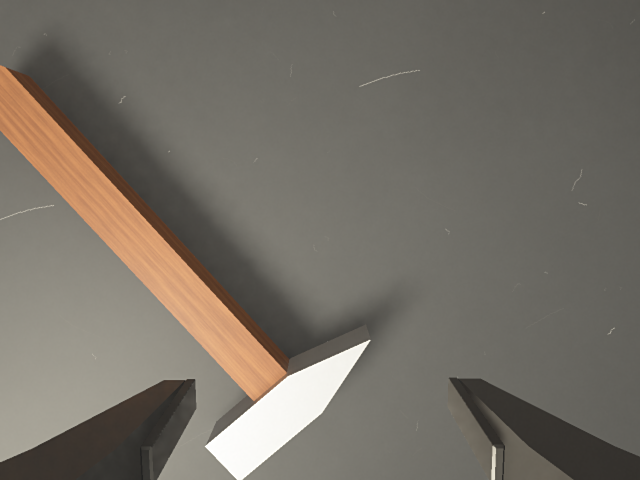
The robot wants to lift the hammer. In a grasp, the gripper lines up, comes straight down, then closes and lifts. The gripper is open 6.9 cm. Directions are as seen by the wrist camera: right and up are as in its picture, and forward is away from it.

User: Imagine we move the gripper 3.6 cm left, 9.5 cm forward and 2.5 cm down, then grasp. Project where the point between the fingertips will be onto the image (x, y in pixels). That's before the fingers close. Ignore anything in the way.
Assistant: [245, 381]

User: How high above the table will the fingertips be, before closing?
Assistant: 1.3 cm

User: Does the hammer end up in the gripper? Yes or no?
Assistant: No

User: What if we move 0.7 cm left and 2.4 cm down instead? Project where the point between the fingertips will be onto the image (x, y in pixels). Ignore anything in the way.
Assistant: [295, 478]

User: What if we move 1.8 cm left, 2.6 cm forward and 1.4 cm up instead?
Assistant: [265, 323]
